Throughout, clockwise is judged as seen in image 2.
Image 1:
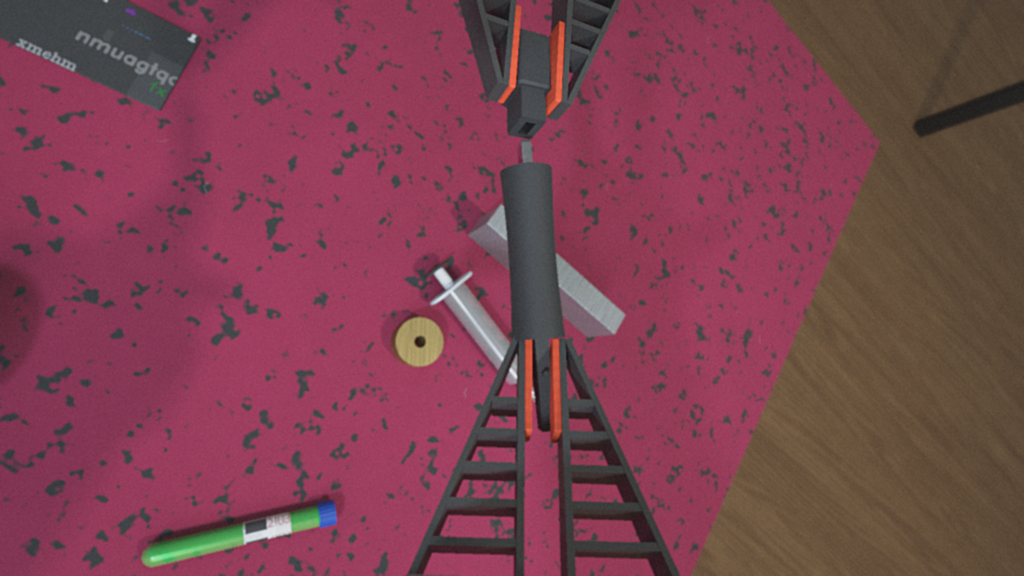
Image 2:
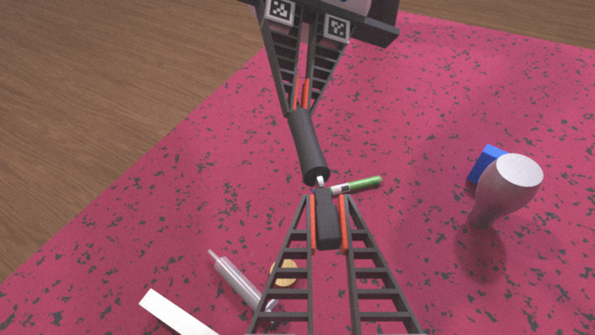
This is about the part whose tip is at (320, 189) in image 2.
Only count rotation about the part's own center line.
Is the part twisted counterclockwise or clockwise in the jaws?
counterclockwise
